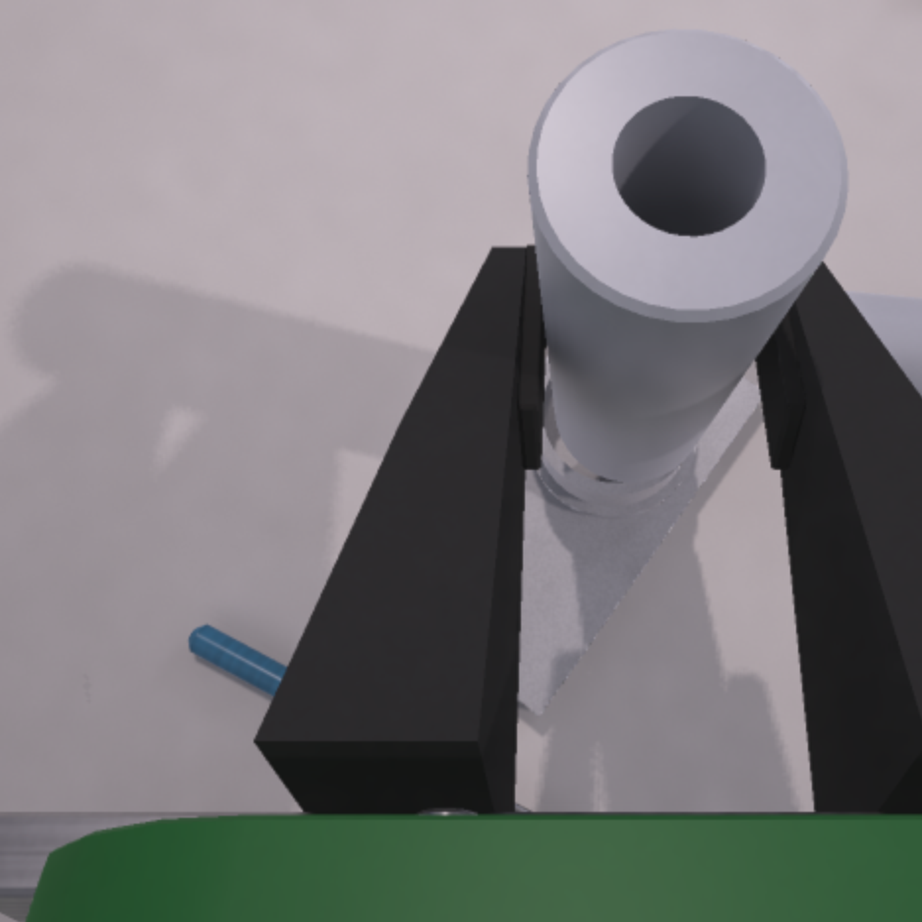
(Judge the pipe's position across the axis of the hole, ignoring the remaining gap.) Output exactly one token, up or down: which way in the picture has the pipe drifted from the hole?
down
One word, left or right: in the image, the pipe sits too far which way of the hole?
right
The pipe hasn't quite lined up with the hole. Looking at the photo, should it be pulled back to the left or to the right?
It should be pulled back to the left.
